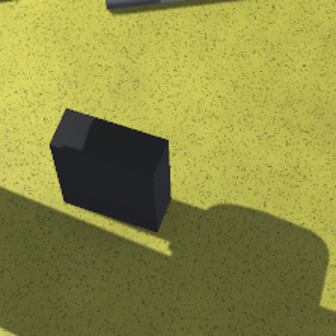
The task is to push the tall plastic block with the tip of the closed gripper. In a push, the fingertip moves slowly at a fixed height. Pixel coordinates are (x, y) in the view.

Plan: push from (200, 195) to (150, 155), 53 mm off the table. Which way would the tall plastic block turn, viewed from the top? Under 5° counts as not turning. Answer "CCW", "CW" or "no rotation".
CCW
